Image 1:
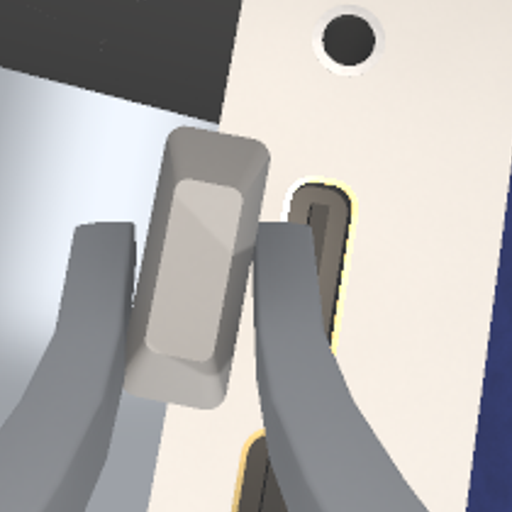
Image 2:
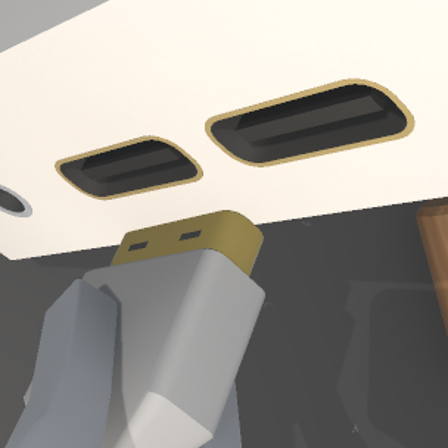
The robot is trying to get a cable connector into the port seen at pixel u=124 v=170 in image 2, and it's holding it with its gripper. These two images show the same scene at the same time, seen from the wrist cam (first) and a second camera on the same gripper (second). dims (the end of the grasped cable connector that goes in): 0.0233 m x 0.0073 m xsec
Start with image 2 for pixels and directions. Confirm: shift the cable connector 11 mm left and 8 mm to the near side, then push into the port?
Not yet. Tilt the cable connector's back end 4° to the far side, pivoting on its leading end. Then make that move, and guide it straight in.
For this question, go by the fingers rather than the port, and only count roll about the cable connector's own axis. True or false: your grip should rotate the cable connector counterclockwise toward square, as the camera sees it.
True
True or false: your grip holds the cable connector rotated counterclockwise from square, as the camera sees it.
False
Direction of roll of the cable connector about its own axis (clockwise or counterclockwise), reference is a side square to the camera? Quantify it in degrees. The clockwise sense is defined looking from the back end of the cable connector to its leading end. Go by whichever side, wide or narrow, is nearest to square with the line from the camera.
34° clockwise
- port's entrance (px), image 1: (309, 279)
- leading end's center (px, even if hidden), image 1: (200, 253)
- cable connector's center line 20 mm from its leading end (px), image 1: (197, 262)
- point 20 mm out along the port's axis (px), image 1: (320, 278)
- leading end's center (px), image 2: (190, 236)
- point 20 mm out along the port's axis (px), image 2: (55, 306)
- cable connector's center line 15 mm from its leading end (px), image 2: (148, 332)
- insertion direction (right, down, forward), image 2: [0.38, -0.80, 0.46]
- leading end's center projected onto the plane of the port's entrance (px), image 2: (193, 230)
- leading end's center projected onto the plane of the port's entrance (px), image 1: (200, 253)
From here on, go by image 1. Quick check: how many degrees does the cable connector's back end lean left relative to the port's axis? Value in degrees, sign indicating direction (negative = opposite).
-1
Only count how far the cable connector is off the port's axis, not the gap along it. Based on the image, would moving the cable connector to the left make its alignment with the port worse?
Yes
